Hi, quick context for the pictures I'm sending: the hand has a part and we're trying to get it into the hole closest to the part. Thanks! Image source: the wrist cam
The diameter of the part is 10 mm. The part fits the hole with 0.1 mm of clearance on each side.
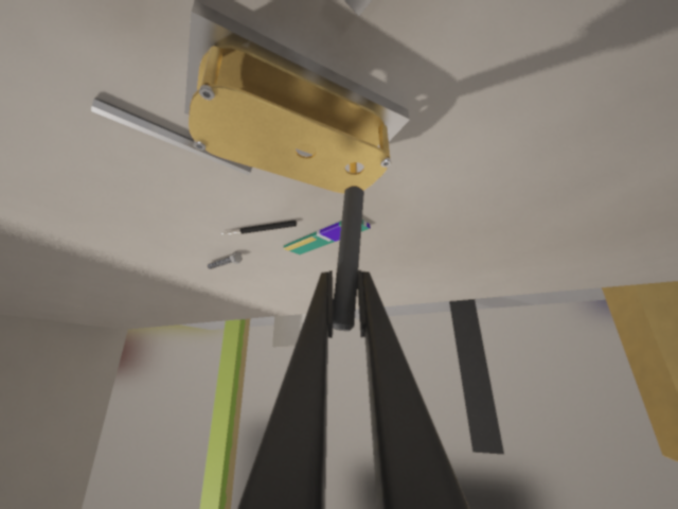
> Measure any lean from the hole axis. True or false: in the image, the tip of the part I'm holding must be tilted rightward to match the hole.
False
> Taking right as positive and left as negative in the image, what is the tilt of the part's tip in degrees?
6°
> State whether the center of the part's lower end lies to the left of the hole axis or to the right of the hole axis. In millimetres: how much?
0.4 mm left
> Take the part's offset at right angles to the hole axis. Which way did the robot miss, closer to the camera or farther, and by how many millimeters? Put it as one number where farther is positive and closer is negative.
-1.6 mm
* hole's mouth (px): (354, 168)
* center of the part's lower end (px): (354, 189)
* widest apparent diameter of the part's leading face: 13 px
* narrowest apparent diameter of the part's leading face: 7 px
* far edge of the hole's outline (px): (354, 175)
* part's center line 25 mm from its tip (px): (350, 234)
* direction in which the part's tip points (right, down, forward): [0.09, -0.93, 0.36]
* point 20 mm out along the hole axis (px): (355, 201)
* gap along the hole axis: 13.8 mm
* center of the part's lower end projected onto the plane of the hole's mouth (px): (353, 167)
